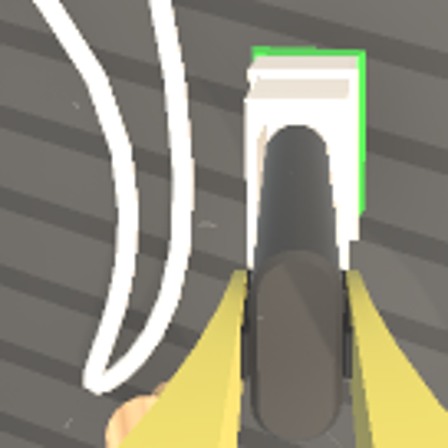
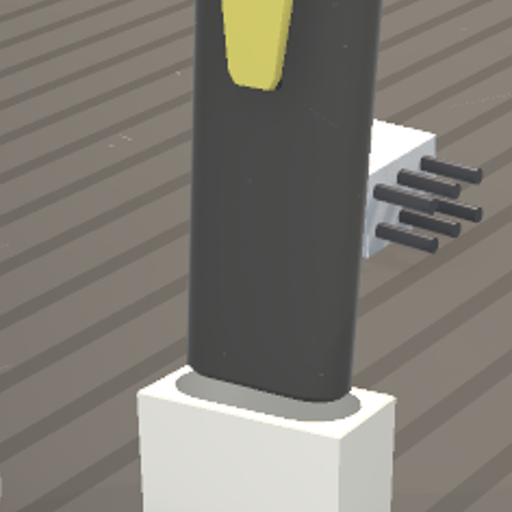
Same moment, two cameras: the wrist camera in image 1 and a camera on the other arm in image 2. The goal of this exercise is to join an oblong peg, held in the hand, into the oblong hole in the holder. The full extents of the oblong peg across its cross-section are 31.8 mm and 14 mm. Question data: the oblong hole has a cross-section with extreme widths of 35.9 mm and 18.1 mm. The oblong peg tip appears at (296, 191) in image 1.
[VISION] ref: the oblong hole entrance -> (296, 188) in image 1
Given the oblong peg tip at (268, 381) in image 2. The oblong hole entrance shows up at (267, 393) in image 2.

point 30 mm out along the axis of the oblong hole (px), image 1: (286, 234)
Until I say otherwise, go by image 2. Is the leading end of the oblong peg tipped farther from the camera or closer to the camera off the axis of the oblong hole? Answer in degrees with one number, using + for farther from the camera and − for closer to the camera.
-3
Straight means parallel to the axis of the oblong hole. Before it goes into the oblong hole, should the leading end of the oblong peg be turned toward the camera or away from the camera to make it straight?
away
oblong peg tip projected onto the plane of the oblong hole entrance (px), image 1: (297, 188)
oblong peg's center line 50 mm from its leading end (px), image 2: (283, 87)
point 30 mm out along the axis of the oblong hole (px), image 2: (266, 227)
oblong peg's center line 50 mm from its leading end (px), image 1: (296, 286)
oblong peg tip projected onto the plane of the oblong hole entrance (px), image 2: (268, 393)
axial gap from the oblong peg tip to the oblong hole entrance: 2.3 mm
